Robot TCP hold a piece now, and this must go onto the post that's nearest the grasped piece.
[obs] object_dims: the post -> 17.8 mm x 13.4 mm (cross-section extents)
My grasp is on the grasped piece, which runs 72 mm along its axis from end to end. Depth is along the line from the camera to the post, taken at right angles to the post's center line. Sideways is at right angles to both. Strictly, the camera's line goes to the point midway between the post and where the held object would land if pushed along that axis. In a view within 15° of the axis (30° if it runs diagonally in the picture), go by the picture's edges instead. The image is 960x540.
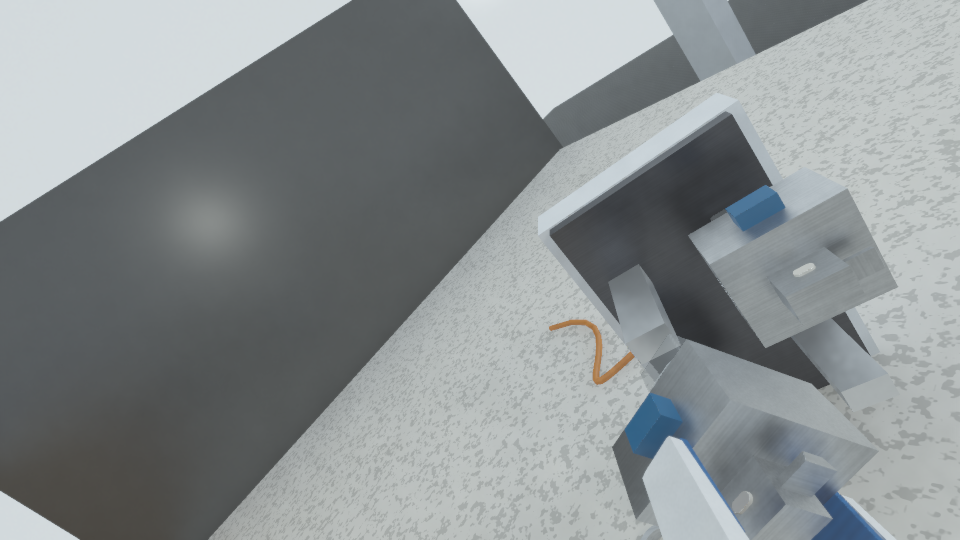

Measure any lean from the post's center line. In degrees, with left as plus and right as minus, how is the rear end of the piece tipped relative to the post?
-6°

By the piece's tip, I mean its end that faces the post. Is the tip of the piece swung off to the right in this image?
No.

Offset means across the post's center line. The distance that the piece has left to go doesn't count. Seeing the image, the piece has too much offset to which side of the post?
The right

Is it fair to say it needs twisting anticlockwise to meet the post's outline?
No

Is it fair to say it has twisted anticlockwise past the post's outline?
Yes
